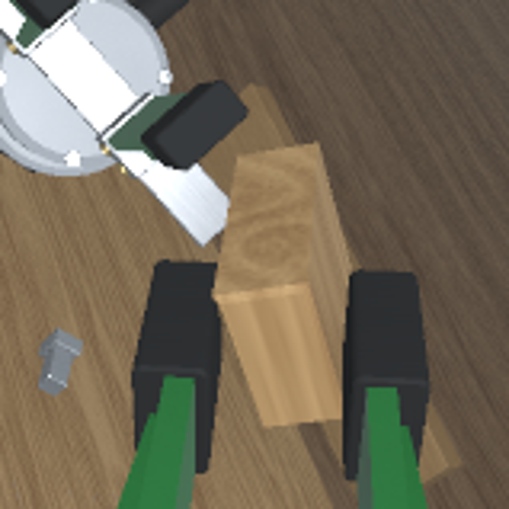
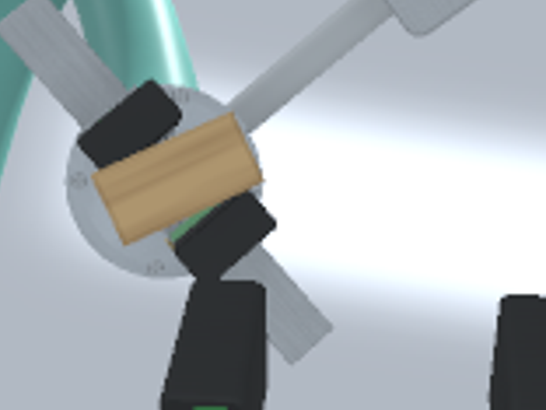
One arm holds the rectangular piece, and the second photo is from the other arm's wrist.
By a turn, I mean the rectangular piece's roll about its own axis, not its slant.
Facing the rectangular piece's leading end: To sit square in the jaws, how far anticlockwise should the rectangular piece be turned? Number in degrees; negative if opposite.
16
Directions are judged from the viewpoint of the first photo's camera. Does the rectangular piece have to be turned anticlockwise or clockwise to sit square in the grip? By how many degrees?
clockwise, 16°
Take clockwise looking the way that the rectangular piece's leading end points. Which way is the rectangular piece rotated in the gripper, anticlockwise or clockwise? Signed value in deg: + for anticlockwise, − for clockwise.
16
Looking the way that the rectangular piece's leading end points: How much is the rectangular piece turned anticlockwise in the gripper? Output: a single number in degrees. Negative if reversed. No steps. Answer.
16
